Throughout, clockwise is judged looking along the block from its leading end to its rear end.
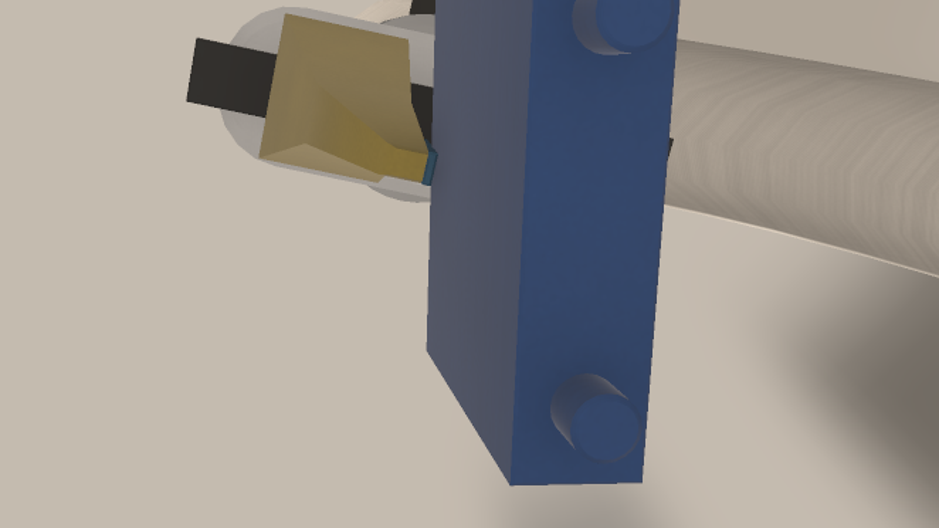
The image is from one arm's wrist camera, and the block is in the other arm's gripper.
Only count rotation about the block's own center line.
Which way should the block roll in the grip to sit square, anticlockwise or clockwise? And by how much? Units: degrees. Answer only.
11.4° clockwise
